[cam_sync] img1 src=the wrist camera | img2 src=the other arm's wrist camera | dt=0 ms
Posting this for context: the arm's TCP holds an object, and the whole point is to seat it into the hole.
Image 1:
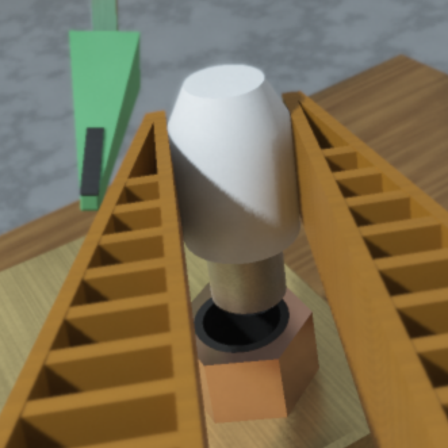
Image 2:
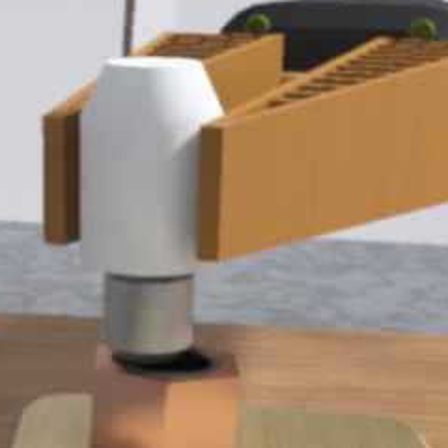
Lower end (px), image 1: [250, 299]
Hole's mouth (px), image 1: [241, 318]
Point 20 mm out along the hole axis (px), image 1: [225, 222]
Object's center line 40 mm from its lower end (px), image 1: [224, 88]
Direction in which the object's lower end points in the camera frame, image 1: [0.11, 0.92, 0.38]
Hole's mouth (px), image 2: [166, 360]
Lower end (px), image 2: [147, 353]
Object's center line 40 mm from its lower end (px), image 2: [152, 71]
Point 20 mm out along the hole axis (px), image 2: [177, 225]
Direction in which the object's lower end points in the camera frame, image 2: [0.00, 0.94, 0.34]
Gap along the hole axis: 1.4 mm
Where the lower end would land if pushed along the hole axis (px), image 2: [146, 362]
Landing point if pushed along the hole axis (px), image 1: [251, 305]
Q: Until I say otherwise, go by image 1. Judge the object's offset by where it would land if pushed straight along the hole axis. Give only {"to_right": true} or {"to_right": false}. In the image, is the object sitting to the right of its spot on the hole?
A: {"to_right": true}
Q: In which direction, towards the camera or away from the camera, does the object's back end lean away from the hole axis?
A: Away
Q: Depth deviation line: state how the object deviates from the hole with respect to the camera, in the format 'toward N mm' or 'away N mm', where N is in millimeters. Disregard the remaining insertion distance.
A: away 2.8 mm
